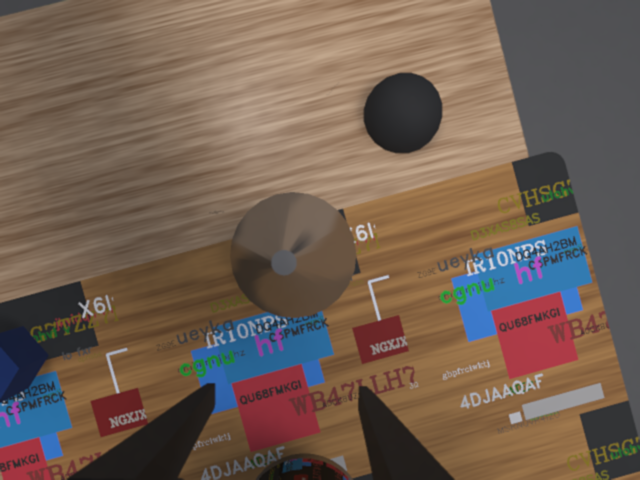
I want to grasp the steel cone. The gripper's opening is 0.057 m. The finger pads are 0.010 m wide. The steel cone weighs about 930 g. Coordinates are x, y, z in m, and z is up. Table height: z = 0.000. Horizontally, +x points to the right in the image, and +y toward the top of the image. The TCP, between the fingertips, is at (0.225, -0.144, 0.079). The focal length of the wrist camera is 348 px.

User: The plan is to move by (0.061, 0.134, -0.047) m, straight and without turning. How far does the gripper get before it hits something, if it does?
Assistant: About 0.052 m

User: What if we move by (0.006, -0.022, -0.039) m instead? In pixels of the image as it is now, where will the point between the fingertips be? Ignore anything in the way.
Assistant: (305, 403)

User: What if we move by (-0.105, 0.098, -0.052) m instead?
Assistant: (100, 173)

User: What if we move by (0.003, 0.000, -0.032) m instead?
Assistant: (299, 366)
